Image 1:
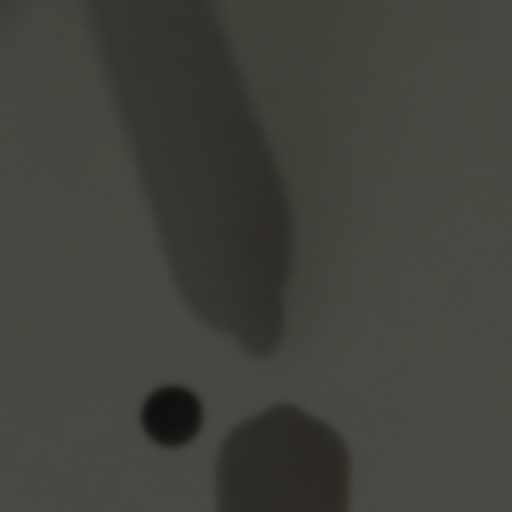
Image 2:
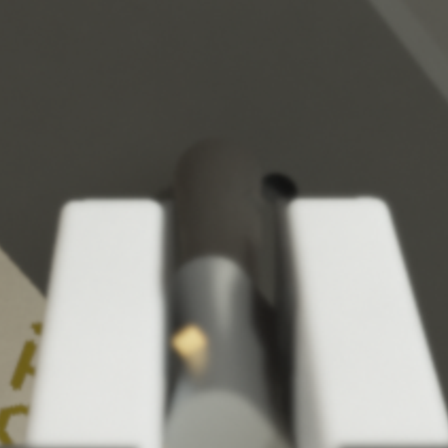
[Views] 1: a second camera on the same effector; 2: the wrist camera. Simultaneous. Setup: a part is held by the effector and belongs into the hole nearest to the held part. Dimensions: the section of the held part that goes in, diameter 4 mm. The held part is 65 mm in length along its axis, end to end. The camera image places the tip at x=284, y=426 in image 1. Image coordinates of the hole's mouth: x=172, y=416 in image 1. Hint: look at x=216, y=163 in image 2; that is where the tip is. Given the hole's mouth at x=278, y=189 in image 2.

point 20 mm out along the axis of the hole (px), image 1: x=170, y=495
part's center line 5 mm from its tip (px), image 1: x=283, y=471
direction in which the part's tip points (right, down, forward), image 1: [0.00, -0.34, 0.94]
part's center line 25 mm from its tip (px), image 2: x=221, y=253
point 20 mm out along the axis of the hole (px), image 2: x=230, y=298
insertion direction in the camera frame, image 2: [0.29, -0.56, 0.78]
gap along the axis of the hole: 4 mm
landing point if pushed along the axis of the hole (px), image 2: x=226, y=144
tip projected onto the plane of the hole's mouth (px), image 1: x=281, y=412
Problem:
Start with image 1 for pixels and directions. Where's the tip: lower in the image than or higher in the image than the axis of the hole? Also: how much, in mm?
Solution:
0 mm
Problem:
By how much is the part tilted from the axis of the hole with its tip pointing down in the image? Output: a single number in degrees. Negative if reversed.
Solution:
-21.5
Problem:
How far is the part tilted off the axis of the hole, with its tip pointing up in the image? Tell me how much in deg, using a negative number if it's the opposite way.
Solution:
21.5
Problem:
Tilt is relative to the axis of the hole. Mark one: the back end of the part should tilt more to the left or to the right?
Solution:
right
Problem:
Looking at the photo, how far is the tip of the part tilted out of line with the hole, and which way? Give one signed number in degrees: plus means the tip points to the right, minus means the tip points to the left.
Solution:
3.1°
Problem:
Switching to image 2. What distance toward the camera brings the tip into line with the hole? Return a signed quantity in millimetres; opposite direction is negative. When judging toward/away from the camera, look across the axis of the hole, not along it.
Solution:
-3
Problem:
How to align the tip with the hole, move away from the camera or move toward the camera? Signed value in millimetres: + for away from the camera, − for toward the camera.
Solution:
3
